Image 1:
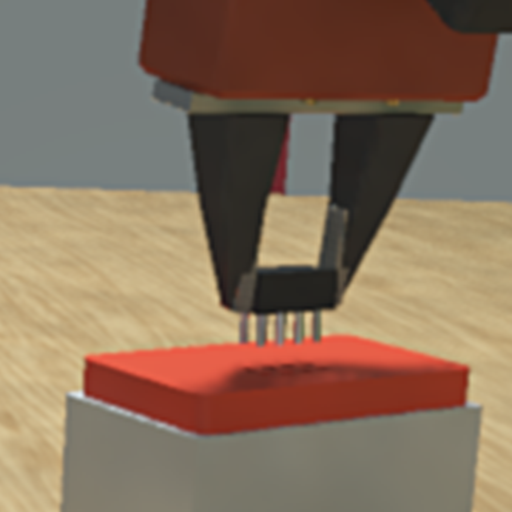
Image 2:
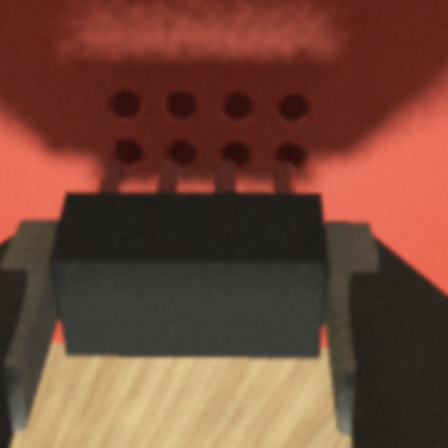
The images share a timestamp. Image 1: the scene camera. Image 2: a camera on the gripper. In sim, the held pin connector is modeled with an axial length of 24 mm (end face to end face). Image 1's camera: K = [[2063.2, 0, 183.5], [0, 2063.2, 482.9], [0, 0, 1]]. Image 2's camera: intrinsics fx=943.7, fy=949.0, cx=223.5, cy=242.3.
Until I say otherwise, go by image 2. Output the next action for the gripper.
Tilt the held pin connector's tail end 3 deg nearer to the camera, pivoting on its leading end. Move the held pin connector 1 mm to the right and 6 mm nearer to the camera. Then slide it straight in.

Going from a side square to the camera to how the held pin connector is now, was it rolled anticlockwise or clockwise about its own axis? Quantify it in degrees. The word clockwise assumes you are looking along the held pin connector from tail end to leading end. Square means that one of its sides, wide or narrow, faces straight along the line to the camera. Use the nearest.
anticlockwise, 5 deg
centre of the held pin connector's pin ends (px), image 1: [280, 343]
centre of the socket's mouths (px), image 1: [286, 368]
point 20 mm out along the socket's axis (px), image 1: [291, 307]
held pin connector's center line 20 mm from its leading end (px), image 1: [282, 281]
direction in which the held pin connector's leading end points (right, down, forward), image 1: [-0.03, 0.98, 0.20]
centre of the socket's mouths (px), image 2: [208, 132]
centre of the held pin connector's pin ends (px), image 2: [198, 192]
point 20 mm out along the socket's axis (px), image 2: [203, 212]
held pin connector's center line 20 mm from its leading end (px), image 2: [192, 289]
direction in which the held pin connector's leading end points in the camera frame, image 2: [0.02, -0.65, 0.76]
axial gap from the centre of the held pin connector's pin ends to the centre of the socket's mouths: 7 mm
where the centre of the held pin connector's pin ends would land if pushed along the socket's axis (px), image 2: [200, 164]
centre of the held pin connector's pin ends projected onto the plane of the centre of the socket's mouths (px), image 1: [278, 365]

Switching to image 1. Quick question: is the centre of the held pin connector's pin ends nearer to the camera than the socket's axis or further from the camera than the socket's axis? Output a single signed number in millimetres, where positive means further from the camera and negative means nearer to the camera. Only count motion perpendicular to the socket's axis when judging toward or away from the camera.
+5

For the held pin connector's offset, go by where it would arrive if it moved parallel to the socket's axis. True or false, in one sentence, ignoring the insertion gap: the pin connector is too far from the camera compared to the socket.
True, it is too far from the camera.
